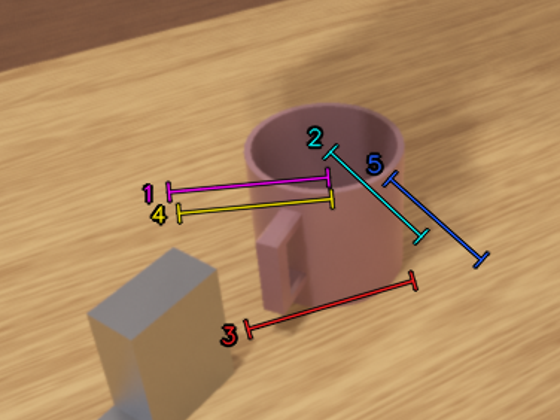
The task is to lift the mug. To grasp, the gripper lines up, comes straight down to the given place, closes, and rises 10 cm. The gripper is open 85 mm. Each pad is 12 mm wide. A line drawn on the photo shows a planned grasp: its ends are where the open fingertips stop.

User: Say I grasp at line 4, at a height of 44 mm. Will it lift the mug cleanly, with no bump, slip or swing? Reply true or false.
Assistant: true
